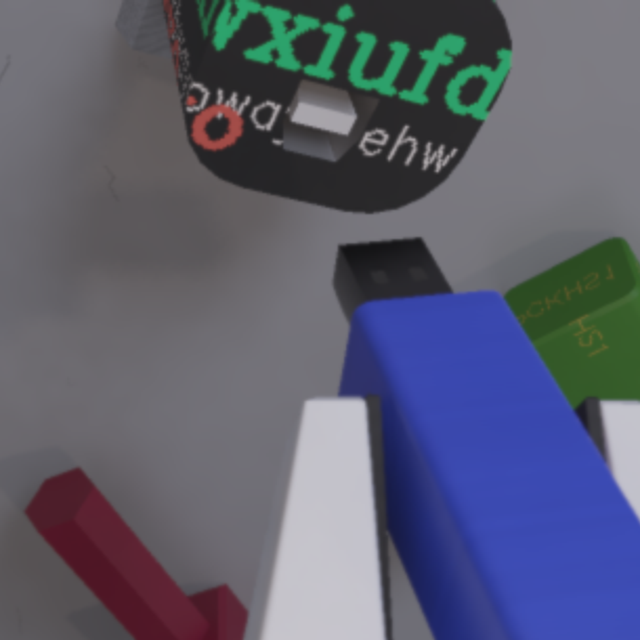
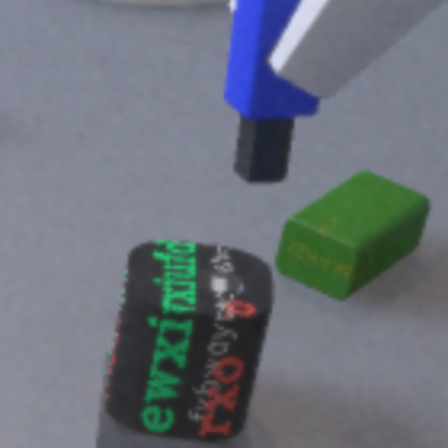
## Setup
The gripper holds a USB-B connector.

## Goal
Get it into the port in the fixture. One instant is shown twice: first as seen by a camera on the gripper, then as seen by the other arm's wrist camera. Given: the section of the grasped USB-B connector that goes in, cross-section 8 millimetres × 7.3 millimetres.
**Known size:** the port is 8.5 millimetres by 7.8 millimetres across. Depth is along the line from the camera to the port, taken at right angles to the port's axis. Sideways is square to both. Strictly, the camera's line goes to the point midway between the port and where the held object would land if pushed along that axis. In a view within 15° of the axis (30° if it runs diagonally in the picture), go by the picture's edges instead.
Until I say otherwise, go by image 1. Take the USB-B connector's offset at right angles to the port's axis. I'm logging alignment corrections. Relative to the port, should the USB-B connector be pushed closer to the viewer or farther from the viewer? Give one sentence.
It should be pushed closer to the viewer.

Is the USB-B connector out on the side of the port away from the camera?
Yes

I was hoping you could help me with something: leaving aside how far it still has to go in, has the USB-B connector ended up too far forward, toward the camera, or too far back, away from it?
back

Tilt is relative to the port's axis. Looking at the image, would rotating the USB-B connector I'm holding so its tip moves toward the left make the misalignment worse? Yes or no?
Yes

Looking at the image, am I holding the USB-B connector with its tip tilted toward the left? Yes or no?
Yes

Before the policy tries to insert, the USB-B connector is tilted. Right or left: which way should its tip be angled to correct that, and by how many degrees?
Right, 6.1 degrees

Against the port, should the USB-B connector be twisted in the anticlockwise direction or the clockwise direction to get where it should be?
clockwise

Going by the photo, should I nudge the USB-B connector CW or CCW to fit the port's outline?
Nudge it 16.6° CW.

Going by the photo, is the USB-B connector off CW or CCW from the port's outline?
It's off 16.6° CCW.
